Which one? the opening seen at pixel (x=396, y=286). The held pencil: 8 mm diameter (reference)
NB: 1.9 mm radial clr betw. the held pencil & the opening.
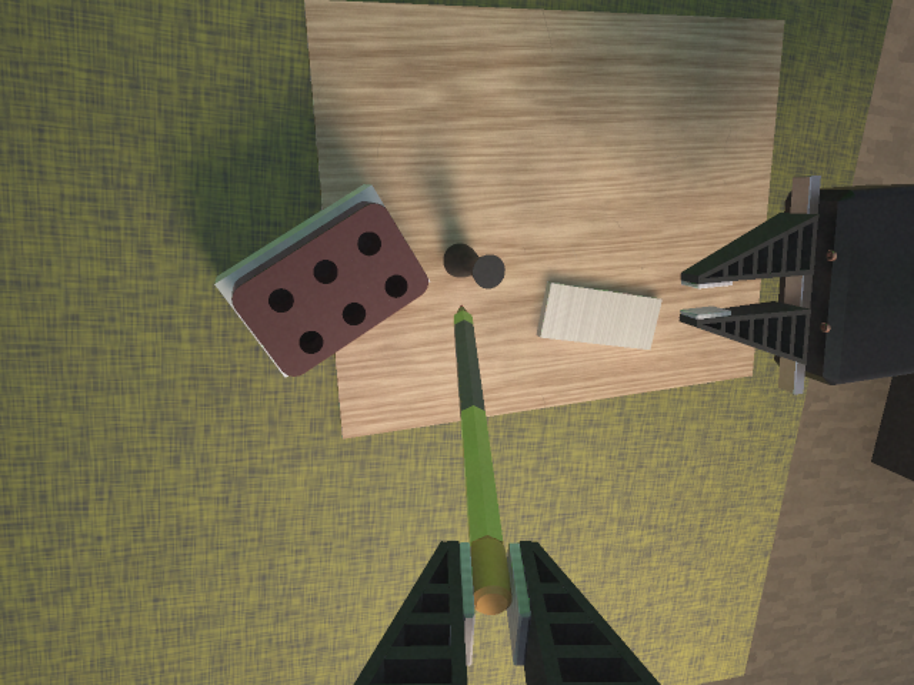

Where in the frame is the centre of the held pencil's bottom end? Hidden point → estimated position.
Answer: (461, 305)
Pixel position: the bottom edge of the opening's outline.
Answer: (396, 297)
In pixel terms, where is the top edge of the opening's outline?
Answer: (396, 274)
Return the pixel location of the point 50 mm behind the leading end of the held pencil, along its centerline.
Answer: (467, 366)
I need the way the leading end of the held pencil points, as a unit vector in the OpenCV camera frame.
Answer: [-0.04, -0.45, 0.89]
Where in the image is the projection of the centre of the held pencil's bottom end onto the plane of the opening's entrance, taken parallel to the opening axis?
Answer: (413, 277)
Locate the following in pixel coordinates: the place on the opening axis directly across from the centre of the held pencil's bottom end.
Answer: (439, 316)
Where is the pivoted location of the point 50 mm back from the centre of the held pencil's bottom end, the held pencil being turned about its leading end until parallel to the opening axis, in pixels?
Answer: (509, 334)
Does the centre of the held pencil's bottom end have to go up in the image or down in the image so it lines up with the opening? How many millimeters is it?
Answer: down, 3.9 mm
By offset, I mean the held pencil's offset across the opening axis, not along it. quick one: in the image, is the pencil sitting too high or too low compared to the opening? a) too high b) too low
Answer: a
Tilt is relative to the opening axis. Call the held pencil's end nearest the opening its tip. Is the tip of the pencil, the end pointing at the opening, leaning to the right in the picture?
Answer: Yes
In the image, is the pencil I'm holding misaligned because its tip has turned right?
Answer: Yes
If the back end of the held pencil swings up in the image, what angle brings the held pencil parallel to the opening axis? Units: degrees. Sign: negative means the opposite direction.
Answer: 12.3
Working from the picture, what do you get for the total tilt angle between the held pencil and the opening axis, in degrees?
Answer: 19.9°
